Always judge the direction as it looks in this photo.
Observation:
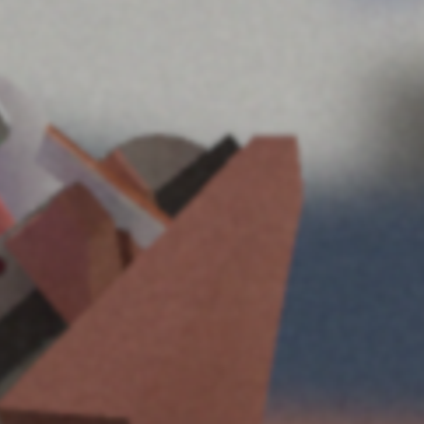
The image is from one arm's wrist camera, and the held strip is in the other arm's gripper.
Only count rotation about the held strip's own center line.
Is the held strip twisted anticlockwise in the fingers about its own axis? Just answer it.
Yes
